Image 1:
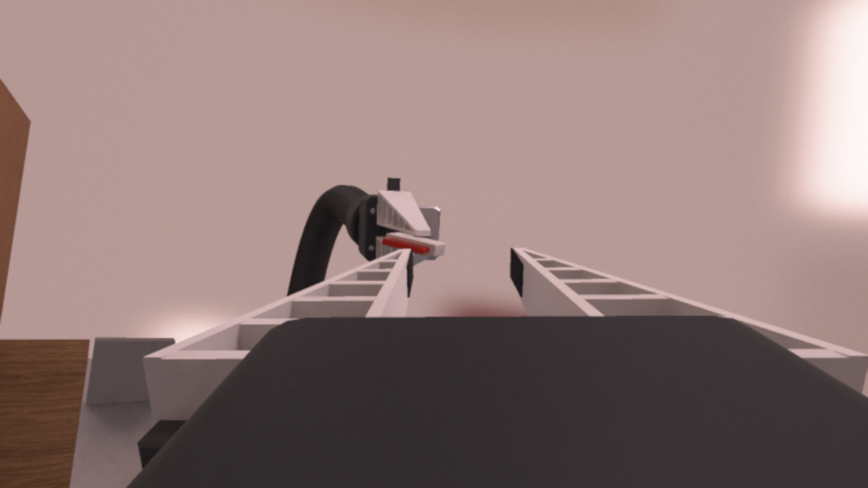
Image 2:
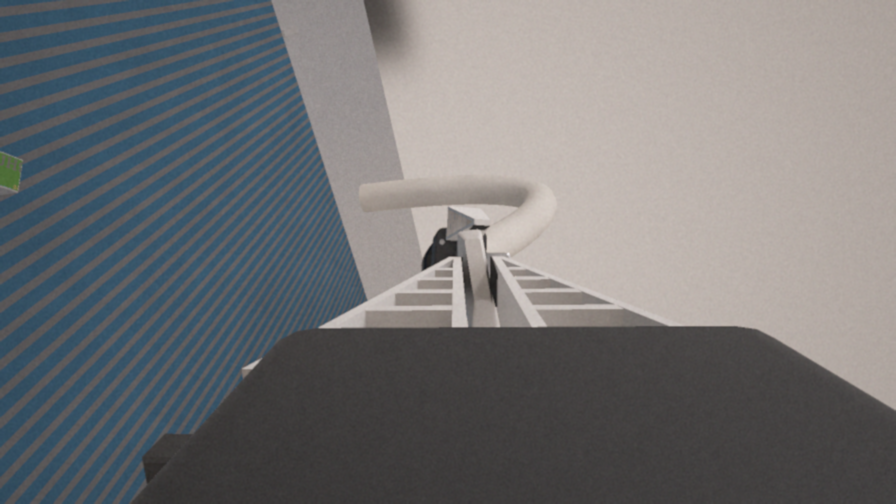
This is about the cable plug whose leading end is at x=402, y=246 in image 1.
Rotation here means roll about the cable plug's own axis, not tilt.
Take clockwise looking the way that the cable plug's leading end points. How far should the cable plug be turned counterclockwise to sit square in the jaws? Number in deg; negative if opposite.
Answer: -6.9
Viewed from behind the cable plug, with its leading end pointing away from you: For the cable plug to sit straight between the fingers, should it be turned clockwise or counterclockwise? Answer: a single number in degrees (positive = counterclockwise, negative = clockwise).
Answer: -6.9
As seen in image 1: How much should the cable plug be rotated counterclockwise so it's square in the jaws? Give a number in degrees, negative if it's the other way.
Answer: +6.9
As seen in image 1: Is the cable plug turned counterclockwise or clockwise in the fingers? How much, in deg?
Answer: Clockwise, 6.9°
